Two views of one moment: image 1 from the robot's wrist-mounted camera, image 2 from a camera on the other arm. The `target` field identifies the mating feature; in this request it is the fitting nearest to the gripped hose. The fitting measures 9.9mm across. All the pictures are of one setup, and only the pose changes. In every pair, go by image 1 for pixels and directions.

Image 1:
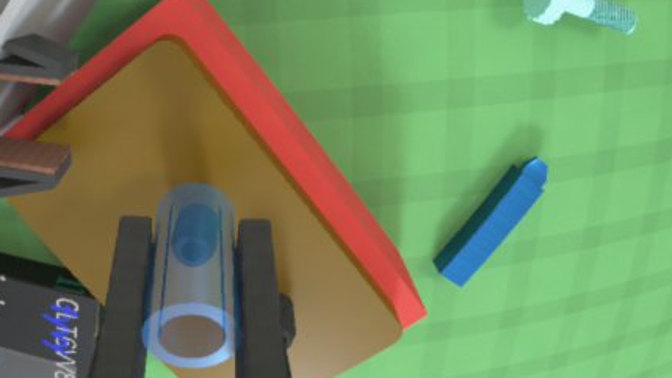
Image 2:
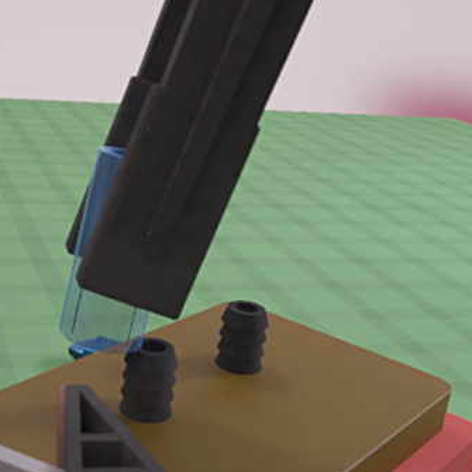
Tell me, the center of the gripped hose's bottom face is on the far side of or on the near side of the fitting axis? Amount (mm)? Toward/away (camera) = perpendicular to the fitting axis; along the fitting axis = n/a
near side, 10 mm

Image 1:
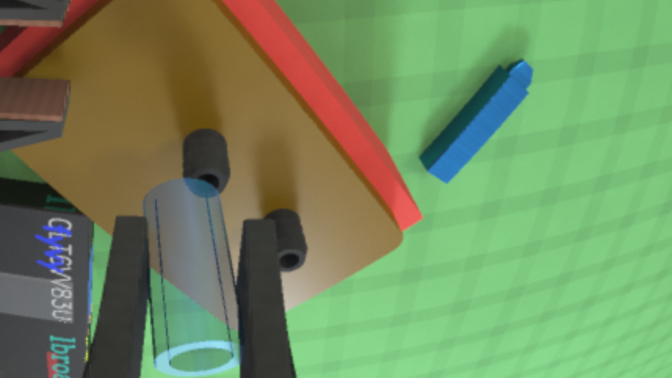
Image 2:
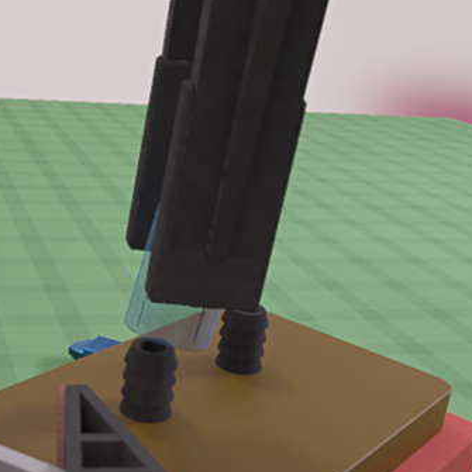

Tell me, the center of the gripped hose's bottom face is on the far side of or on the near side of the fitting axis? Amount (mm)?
far side, 1 mm

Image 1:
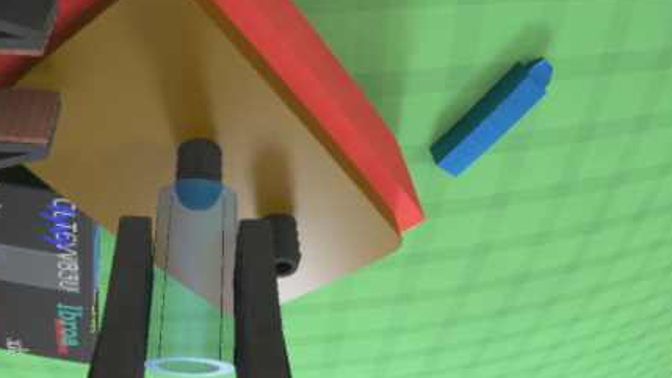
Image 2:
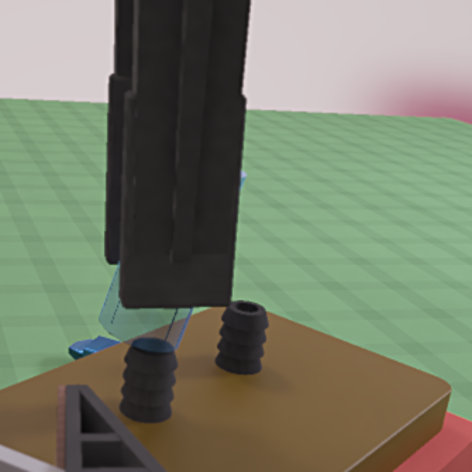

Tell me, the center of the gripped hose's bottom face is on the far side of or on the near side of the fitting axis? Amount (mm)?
near side, 3 mm
